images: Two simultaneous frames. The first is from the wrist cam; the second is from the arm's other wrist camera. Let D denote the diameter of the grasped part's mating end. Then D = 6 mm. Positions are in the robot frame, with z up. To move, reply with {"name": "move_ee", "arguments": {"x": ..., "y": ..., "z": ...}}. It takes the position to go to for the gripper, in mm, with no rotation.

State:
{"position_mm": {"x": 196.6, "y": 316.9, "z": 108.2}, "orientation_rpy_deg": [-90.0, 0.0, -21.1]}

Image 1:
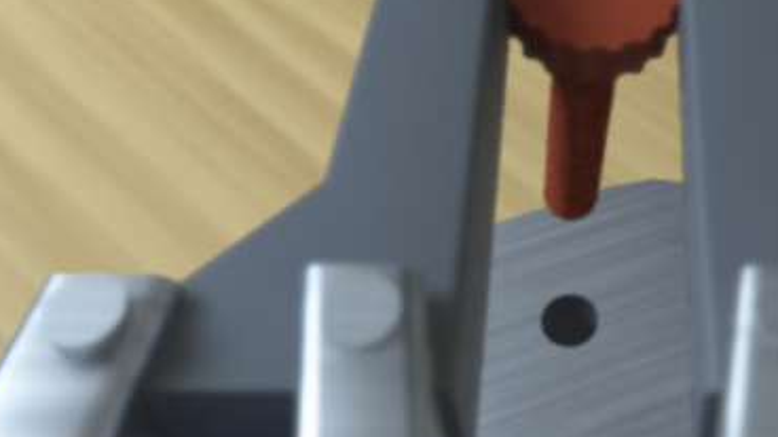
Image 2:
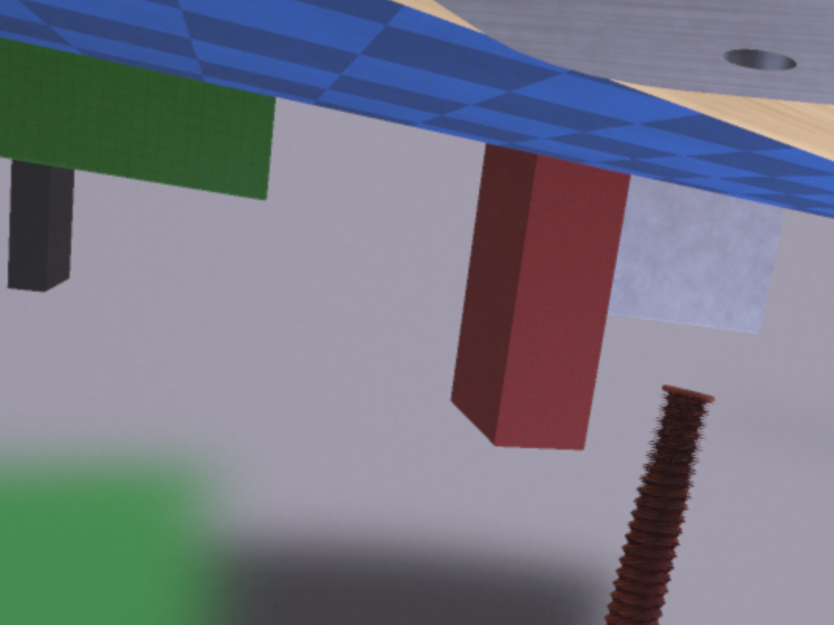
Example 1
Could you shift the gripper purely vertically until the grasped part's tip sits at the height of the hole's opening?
{"name": "move_ee", "arguments": {"x": 196.6, "y": 316.9, "z": 73.9}}
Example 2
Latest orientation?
[-90.0, 0.0, -21.1]
